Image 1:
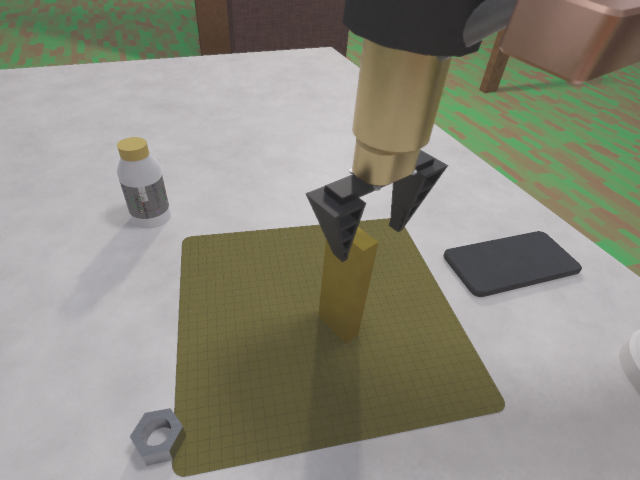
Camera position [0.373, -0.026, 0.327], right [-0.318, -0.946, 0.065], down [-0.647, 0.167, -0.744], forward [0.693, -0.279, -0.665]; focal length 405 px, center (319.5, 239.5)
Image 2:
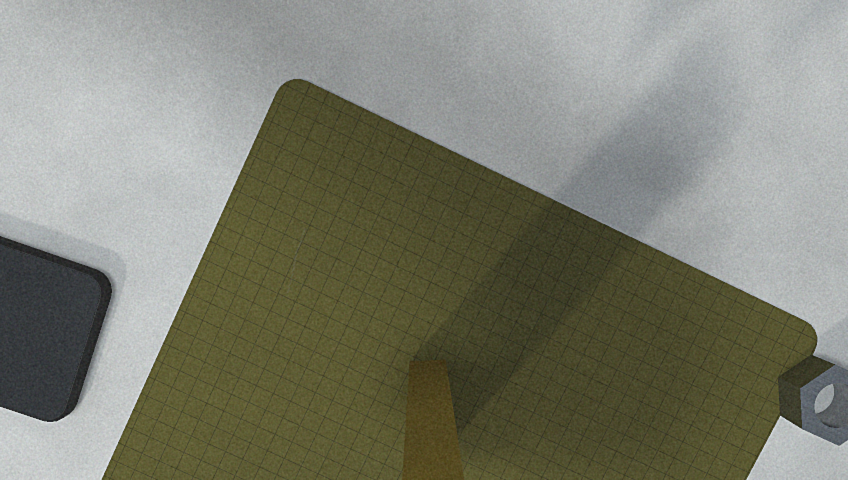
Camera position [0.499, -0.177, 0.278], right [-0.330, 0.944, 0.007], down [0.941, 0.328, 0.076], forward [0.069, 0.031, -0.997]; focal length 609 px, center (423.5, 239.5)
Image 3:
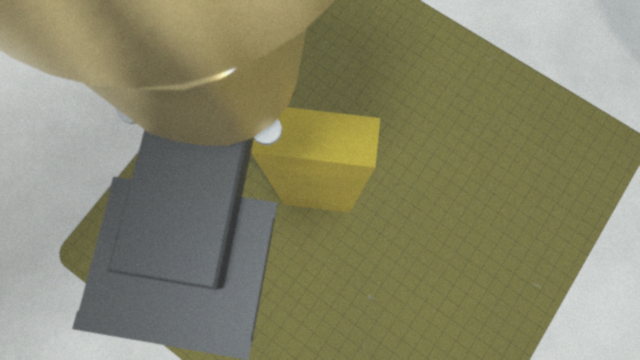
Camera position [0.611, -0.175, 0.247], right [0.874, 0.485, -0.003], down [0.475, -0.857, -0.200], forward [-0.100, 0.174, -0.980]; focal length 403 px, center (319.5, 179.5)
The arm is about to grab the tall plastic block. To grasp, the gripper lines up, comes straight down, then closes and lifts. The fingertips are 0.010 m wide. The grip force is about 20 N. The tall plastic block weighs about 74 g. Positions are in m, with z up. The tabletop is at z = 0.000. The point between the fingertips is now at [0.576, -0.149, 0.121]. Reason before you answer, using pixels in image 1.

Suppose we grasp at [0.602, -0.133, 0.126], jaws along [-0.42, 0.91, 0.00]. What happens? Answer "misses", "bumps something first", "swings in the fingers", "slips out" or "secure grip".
Open fingertips: [314, 233] and [361, 207]
Their height above the table: 0.126 m
Way in: clear.
Between the pads: nothing. They close 0.005 m short of it.
Answer: misses
